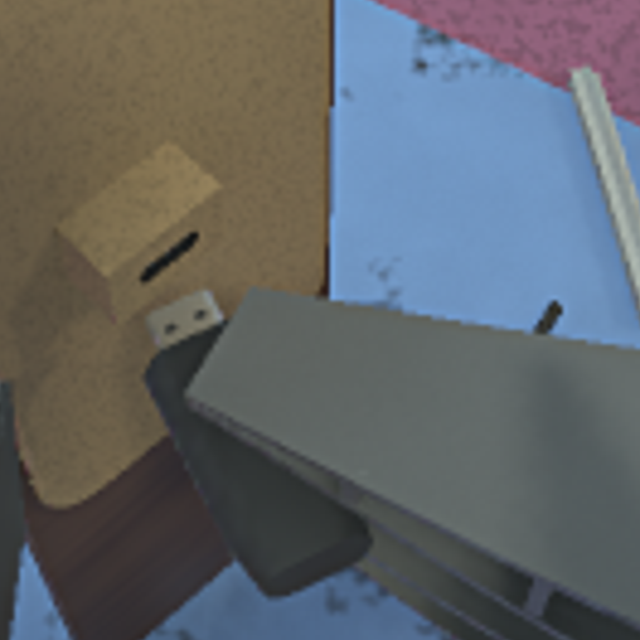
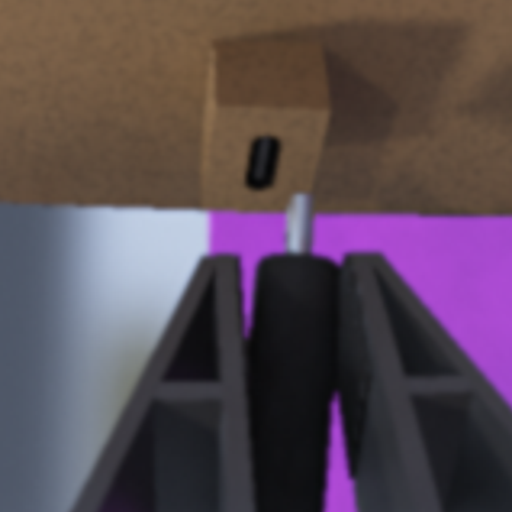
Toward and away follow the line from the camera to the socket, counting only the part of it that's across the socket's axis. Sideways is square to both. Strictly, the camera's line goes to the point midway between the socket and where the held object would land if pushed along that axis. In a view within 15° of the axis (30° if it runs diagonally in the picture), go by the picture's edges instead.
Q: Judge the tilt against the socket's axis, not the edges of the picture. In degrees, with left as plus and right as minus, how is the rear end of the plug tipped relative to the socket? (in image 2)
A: +8°

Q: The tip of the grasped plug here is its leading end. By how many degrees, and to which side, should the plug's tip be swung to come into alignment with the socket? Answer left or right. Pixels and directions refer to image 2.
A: 8 degrees, left

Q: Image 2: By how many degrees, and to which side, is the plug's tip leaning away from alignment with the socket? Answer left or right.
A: 8 degrees, right

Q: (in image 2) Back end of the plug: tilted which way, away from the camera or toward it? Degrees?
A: Away from the camera, 17°

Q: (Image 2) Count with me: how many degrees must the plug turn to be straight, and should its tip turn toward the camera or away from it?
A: 17 degrees, away from the camera.

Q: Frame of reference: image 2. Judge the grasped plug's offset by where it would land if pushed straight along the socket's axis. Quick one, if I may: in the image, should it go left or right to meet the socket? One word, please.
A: left

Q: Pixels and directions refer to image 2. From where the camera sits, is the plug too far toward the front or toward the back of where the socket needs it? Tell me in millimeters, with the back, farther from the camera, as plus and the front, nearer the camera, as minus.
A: +3.0 mm

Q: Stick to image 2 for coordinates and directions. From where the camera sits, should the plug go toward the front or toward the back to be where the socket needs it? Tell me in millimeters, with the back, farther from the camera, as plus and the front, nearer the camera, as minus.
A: -3.0 mm

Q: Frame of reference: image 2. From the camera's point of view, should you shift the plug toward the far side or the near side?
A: The near side
